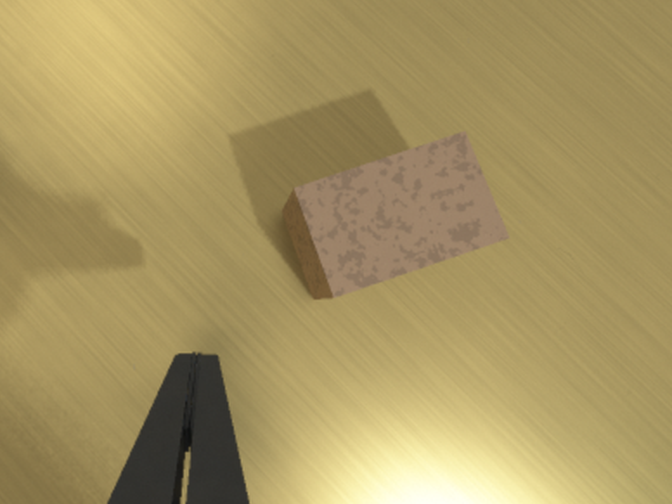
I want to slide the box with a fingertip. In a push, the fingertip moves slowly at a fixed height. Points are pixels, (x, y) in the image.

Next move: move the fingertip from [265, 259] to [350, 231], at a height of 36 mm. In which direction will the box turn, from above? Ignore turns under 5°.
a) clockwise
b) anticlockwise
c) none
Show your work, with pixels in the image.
In the image, it goes mostly right.
The center of mass is at [382, 222]. Projected to the push's height, it's at [394, 216].
The push's line passes through the center of mass.
Pushing right, through the center of mass, slides it with almost no turn.
Answer: c
